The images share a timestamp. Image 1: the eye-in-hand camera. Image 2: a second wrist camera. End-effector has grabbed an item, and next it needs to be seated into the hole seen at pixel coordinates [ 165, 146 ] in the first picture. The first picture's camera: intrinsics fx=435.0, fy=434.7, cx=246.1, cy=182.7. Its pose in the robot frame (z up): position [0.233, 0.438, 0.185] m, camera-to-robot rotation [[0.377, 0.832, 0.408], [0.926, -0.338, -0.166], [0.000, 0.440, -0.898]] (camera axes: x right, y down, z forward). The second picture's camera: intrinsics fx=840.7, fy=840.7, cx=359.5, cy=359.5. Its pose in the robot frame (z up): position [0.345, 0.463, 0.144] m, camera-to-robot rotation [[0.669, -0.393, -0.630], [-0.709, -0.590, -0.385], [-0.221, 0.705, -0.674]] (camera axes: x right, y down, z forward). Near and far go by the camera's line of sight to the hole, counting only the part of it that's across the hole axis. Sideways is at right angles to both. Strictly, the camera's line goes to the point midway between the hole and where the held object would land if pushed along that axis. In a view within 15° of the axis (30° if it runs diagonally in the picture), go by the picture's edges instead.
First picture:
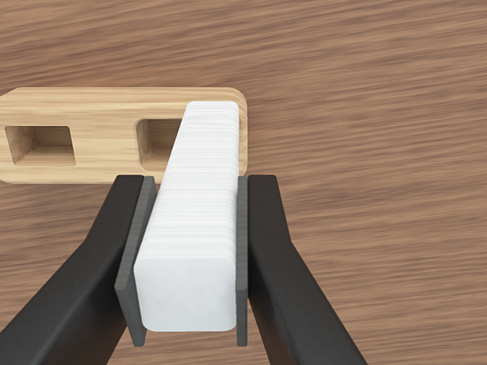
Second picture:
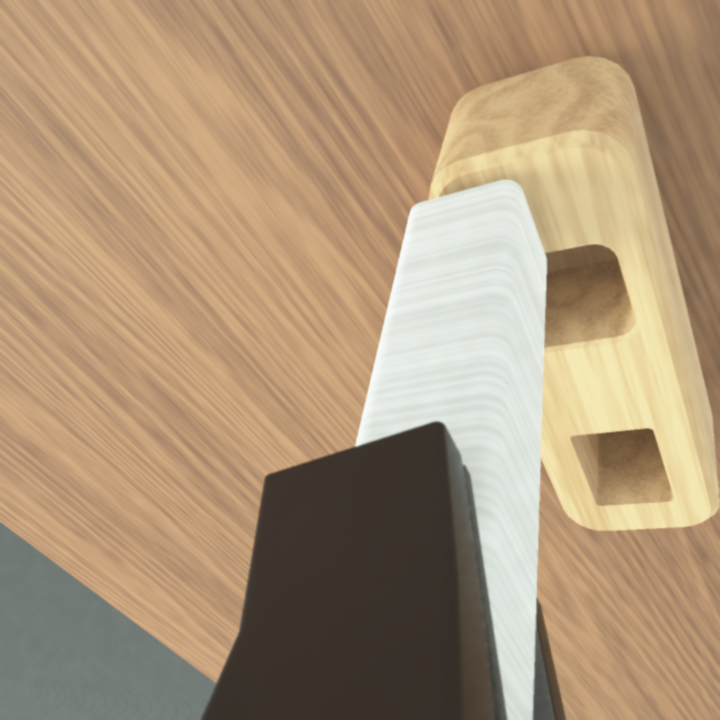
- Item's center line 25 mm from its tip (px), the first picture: (208, 154)
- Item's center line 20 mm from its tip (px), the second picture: (468, 315)
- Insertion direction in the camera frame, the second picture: [0.22, -0.71, 0.67]
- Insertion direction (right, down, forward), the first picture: [0.00, -0.44, 0.90]
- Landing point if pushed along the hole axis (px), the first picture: (213, 123)
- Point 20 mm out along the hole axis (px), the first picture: (155, 167)
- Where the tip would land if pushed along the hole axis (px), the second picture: (480, 229)
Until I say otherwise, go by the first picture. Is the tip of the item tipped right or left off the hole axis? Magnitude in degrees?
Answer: 1.7° left
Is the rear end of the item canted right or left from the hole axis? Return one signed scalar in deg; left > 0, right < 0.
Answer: -1.7
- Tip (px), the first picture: (213, 125)
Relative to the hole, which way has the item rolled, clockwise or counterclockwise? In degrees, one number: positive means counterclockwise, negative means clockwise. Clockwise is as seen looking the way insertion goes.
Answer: 0.0
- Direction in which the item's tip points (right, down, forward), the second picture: [0.17, -0.69, 0.70]
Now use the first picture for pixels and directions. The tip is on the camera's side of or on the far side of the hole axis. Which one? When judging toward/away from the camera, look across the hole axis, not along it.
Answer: Camera's side
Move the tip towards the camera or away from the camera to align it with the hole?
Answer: Away
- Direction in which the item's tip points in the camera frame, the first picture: [-0.01, -0.49, 0.87]
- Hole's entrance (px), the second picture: (564, 302)
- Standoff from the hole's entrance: 3 mm
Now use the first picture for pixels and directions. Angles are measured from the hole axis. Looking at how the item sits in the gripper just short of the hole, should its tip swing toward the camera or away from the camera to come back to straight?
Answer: Its tip should swing 2.8° away from the camera.
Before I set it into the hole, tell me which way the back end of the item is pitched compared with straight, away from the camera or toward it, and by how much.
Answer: Away from the camera by 2.8°
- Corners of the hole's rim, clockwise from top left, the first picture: (134, 119), (191, 119), (194, 172), (140, 172)
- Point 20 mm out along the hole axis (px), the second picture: (557, 382)
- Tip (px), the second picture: (478, 238)
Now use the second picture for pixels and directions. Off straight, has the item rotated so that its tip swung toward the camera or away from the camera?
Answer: Away from the camera
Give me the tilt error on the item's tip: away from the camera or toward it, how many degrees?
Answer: Away from the camera, 1.8°
